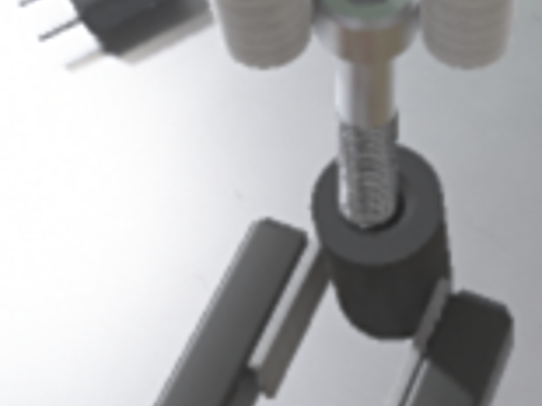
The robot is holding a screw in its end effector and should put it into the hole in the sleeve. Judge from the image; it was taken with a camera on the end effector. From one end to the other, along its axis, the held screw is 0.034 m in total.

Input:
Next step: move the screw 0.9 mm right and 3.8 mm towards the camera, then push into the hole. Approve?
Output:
No. That move goes the wrong way. Swing the screw's rear end 7 degrees left and 5 degrees towards the camera, pivoting on its tip. Shift the screw 0.9 mm right and 3.8 mm away from the camera. Then guide it straight in.
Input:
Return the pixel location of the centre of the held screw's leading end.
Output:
(368, 202)
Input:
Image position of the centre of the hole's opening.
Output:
(376, 201)
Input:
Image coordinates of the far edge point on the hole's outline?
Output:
(371, 176)
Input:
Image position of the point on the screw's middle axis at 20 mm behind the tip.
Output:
(367, 85)
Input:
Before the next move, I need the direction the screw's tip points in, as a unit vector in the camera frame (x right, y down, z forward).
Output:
[-0.03, 0.68, 0.73]
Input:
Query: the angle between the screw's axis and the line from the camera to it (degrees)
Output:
32
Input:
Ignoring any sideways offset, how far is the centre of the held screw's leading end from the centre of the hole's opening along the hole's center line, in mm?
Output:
7.8 mm
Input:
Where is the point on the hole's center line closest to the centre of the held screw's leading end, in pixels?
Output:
(369, 168)
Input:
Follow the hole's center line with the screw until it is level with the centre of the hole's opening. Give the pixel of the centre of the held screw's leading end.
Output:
(375, 234)
